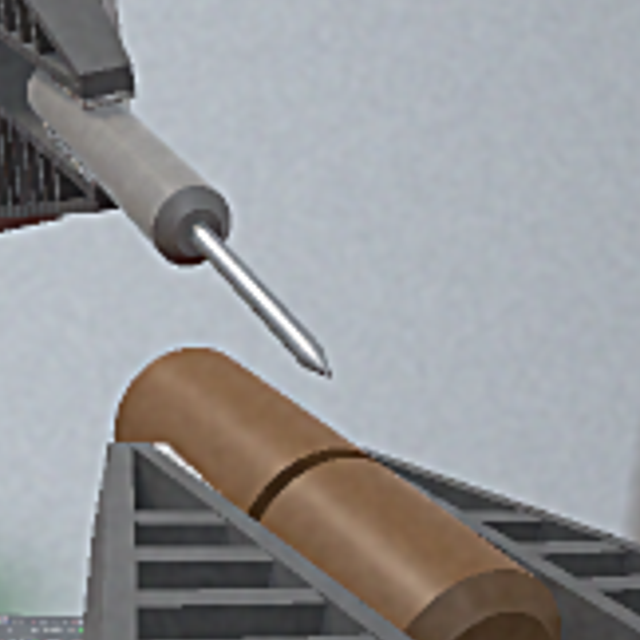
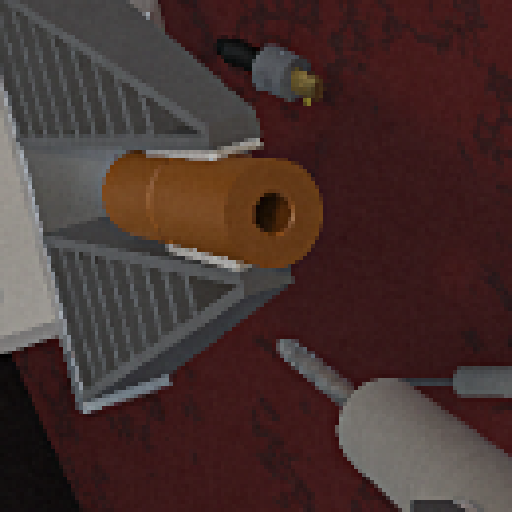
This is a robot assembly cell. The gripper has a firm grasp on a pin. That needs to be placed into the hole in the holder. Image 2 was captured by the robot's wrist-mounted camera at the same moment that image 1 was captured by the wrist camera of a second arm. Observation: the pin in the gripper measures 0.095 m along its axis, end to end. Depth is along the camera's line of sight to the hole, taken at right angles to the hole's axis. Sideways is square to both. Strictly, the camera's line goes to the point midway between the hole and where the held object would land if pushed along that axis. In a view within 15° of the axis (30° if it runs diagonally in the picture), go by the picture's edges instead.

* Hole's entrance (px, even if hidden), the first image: x=186, y=423
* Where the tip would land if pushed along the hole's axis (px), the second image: x=271, y=338
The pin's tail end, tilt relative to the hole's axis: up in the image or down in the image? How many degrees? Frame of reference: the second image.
Down, 6°
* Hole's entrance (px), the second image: x=274, y=213
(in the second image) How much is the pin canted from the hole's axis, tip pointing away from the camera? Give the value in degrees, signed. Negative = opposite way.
8
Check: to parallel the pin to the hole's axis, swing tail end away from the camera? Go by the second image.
Yes
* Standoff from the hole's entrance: 2.4 mm
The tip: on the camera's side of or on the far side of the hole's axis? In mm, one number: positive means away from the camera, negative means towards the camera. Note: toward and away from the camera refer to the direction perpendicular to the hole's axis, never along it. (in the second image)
3.8
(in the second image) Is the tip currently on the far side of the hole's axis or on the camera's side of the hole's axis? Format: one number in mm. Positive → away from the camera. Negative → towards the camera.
3.8
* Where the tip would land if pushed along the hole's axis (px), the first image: x=341, y=383
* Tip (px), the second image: x=279, y=341
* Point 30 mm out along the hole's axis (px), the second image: x=396, y=234
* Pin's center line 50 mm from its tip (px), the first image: x=155, y=188
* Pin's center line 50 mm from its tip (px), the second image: x=430, y=464
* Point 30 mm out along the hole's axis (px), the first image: x=76, y=331
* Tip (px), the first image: x=329, y=375
